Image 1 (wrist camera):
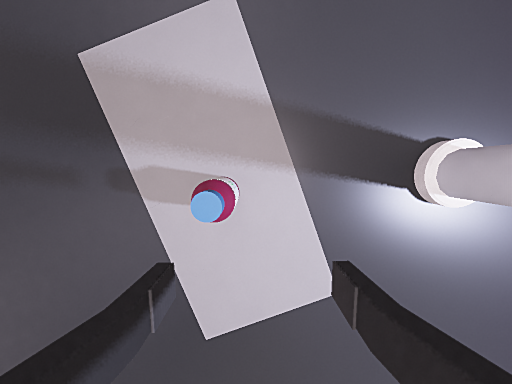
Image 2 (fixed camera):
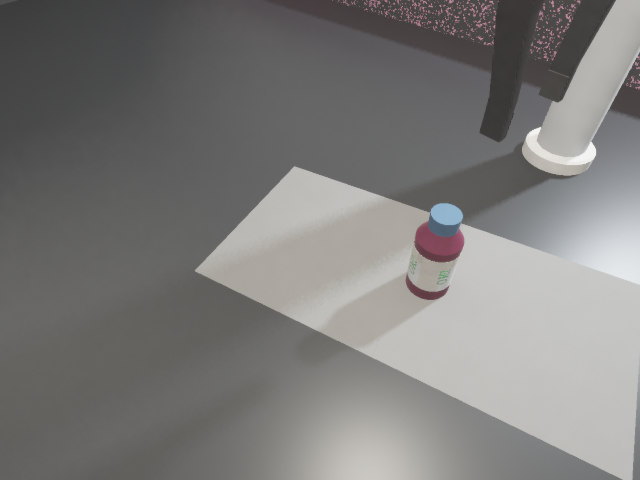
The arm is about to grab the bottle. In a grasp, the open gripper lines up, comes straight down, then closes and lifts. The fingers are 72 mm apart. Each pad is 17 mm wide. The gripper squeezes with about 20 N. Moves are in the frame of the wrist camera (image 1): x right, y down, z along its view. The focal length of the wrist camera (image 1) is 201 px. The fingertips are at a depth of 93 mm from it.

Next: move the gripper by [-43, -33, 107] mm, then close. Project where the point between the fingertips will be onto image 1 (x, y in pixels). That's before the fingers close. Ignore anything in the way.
[211, 199]

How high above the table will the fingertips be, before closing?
79 mm

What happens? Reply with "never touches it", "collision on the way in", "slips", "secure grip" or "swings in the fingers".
secure grip

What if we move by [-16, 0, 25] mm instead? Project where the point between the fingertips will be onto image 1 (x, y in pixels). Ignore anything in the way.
[226, 260]

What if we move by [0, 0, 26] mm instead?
[254, 259]

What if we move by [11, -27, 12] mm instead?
[274, 217]

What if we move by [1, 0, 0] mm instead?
[255, 278]
